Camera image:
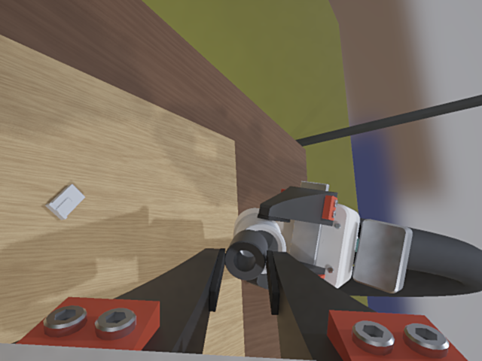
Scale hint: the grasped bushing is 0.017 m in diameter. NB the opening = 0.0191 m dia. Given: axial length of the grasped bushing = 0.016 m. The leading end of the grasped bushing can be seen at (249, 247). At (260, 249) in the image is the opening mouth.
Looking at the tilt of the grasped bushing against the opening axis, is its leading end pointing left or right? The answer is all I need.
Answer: right
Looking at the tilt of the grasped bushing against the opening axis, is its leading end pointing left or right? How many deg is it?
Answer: right, 9°
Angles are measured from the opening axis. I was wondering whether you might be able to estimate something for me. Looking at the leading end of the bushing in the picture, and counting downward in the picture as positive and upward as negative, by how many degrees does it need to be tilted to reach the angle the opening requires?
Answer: +6°
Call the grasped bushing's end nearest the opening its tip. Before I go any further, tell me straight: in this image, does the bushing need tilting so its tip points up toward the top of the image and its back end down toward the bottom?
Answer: No
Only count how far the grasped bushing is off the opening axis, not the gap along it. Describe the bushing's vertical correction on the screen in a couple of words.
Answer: Move it down
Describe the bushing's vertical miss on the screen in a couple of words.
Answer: Too far up
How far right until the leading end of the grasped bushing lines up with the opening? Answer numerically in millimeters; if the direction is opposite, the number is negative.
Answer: 6
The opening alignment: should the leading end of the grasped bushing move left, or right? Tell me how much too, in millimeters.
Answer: right, 6 mm
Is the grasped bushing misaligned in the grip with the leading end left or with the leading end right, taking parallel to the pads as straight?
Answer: right
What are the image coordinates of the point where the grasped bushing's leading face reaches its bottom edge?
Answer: (249, 265)
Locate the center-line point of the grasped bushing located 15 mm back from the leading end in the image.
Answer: (244, 260)
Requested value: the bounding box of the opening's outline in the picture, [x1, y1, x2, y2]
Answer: [242, 230, 278, 267]
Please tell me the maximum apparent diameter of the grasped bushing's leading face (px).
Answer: 37 px
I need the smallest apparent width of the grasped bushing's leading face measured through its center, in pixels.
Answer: 35 px
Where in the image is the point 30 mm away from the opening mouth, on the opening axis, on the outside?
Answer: (265, 268)
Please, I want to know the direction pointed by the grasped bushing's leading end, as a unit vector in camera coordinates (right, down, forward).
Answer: [0.15, -0.14, 0.98]
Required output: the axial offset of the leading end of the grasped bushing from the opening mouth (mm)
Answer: 18 mm
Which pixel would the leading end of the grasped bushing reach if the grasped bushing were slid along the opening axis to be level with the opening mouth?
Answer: (247, 238)
